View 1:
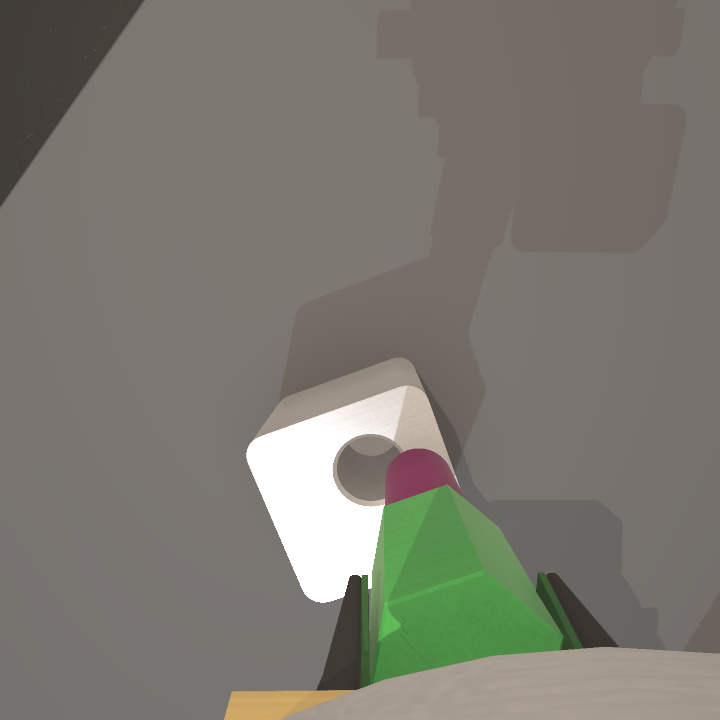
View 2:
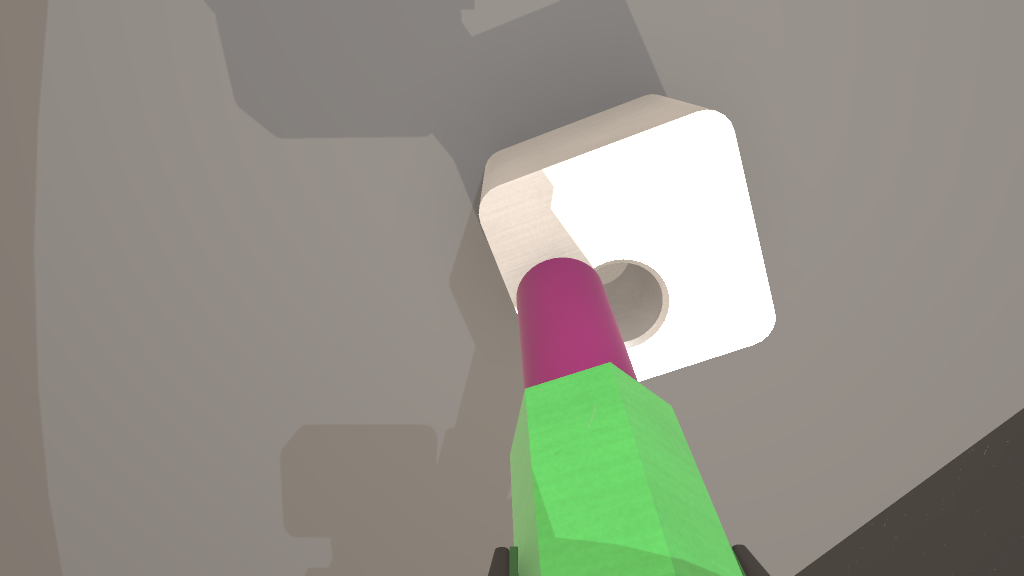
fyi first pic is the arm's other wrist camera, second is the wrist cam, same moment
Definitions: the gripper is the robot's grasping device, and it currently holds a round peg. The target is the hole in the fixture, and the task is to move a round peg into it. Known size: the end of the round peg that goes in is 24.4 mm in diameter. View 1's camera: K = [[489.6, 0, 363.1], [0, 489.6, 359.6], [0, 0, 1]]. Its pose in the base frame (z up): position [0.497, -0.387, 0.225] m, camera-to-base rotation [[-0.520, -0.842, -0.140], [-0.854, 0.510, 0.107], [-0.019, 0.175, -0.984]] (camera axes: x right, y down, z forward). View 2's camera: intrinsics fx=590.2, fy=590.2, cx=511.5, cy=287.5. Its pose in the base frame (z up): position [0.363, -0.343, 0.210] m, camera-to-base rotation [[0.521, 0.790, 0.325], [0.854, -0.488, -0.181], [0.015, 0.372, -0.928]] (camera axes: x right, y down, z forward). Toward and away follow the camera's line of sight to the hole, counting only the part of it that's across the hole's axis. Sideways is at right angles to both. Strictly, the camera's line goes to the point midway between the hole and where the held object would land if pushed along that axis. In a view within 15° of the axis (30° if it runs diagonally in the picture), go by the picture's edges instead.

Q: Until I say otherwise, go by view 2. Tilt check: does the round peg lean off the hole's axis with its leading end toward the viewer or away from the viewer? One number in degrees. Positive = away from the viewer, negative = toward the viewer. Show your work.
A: If it were straight, the round peg would be seen about 23° from end-on
It's seen about 30° from end-on
Its tail end leans 30 - 23 = 7° away from the viewer, so its leading end points toward the viewer
Answer: -7
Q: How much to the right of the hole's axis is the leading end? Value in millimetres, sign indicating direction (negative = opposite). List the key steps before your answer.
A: Leading end at (560, 297), hole at (620, 305)
Gap along the axis ≈ 1.6 mm
Pushed straight in, it lands at (559, 295)
Its miss has a component of 53.4 px to the left
Scale that way ≈ 3.58 px/mm
Offset = 53.4 / 3.58 = 14.9 mm
Answer: -14.9
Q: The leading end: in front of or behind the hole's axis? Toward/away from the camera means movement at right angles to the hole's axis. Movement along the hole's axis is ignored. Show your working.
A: View 2: leading end at (560, 297), hole at (620, 305)
View 1: leading end at (418, 481), hole at (370, 470)
Let g be the gap along the axis, d the offset away from view 2's camera, and s the offset to the right in view 2
s ≈ -14.9 mm
In view 2 it looks -8.9 mm out along the axis: 0.44 g + 0.89 d + 0.09 s = -8.9
In view 1 it looks 3.6 mm out along the axis: 0.39 g - 0.86 d + 0.33 s = 3.6
Solving: g = 1.5 mm, d = -9.2 mm
Answer: In front
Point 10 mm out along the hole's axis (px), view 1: (370, 482)
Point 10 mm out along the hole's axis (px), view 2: (627, 320)
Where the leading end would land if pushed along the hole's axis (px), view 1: (418, 480)
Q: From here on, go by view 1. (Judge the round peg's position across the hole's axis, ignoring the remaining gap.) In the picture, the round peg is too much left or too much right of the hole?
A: Too much right
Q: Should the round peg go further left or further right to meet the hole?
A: left
